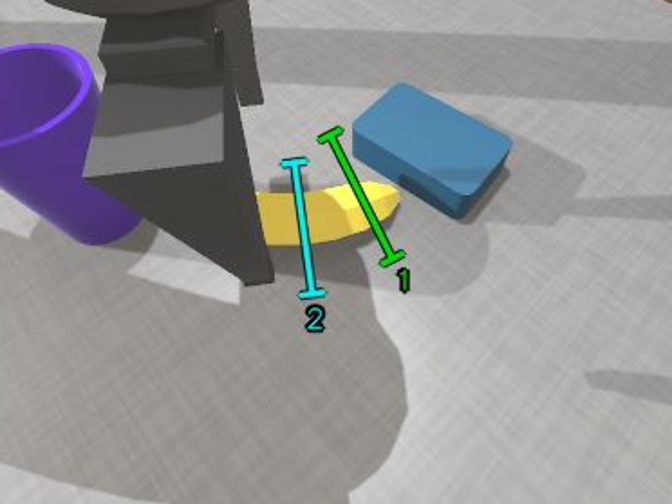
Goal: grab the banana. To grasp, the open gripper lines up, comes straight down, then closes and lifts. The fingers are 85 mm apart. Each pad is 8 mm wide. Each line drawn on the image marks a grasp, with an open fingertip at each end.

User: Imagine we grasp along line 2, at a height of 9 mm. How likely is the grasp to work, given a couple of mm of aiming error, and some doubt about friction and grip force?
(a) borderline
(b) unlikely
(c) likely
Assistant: c
